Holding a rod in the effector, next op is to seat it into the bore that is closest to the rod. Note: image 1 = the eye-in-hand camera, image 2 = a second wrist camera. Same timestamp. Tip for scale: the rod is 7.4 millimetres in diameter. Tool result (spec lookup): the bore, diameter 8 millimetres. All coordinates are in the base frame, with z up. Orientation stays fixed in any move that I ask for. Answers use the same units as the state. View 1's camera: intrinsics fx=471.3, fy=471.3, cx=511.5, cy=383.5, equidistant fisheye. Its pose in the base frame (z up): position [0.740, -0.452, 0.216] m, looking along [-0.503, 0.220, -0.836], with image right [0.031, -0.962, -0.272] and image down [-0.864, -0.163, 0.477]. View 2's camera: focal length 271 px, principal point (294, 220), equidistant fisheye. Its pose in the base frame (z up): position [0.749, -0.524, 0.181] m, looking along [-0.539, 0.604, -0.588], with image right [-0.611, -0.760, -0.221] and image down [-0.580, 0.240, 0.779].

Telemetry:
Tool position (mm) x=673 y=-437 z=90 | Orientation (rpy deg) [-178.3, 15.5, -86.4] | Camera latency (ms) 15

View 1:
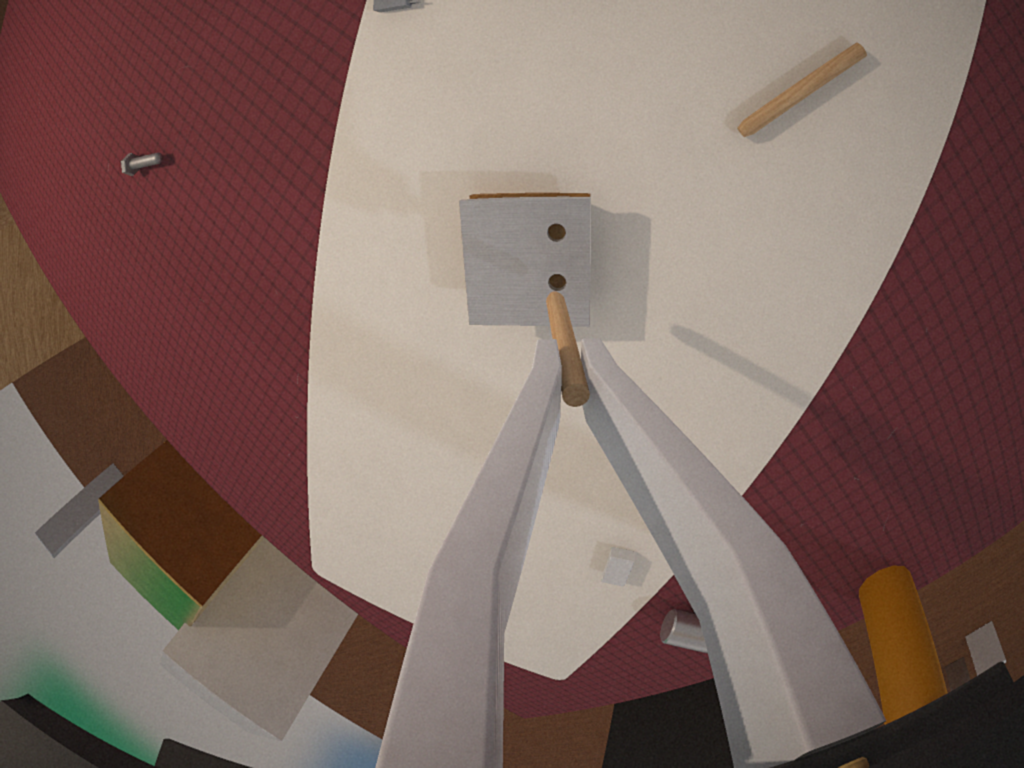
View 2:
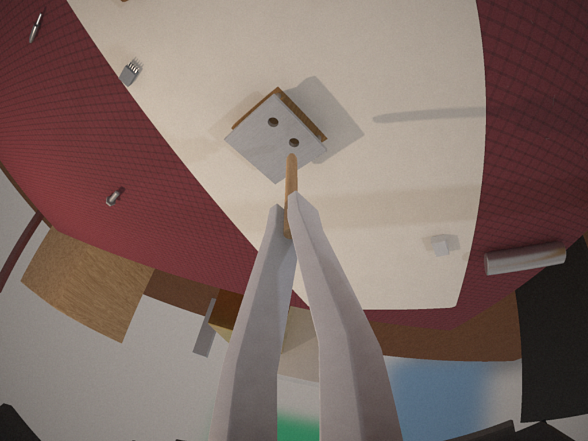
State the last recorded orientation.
[-178.3, 15.5, -86.4]
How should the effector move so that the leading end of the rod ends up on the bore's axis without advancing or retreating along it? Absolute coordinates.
x=674 y=-437 z=90
